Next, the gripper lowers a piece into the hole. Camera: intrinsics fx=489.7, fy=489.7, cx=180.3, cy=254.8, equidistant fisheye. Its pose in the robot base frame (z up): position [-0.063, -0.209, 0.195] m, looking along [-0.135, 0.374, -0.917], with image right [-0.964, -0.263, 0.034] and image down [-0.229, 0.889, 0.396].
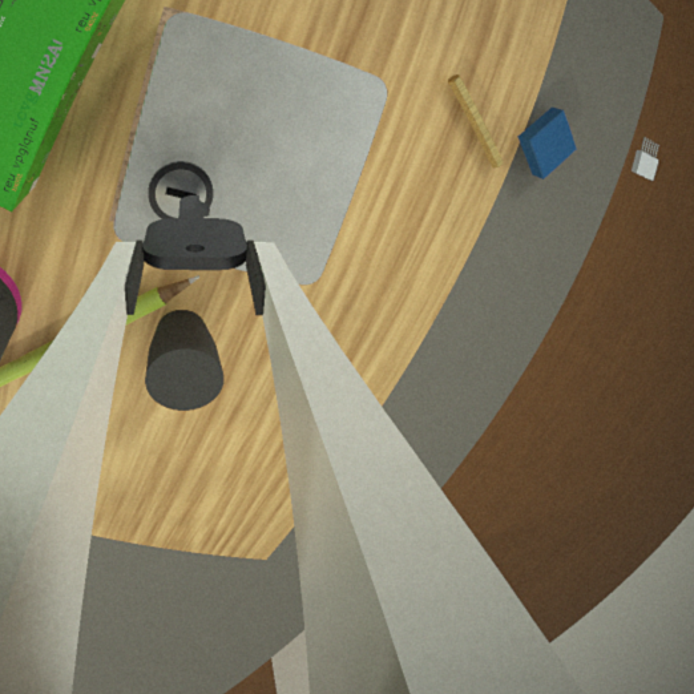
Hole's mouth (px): [180, 194]
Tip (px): [194, 198]
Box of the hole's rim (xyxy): [164, 186, 196, 201]
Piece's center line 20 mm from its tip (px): [194, 225]
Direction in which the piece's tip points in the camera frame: [0.03, -0.43, 0.90]
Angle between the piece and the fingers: 0.0 degrees
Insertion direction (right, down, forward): [-0.03, -0.40, 0.92]
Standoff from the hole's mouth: 1 mm
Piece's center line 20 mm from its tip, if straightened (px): [199, 222]
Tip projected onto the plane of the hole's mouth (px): [194, 197]
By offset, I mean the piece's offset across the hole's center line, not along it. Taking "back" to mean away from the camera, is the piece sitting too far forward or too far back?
too far back
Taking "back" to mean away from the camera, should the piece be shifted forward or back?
forward
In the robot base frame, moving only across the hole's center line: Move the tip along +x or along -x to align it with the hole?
+x
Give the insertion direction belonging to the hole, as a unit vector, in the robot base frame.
[0.00, 0.00, -1.00]
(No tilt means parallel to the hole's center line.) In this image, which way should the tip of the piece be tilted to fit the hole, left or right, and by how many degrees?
Left, 3.7 degrees
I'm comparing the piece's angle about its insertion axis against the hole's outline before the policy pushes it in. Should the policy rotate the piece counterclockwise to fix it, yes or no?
No.
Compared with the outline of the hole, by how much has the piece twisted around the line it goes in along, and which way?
Anticlockwise, 15.7°.
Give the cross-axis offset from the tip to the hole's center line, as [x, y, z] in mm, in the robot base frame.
[3.9, 0.1, 0.0]
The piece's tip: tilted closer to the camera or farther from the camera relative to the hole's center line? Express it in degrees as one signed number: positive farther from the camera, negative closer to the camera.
-1.3
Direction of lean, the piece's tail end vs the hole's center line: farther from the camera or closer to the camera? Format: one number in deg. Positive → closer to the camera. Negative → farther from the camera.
-1.3
